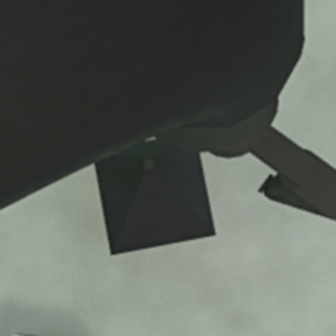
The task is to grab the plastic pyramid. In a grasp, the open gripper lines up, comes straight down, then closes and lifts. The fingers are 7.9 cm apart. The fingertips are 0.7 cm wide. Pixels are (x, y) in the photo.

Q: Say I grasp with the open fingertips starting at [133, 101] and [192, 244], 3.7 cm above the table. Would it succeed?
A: Yes.
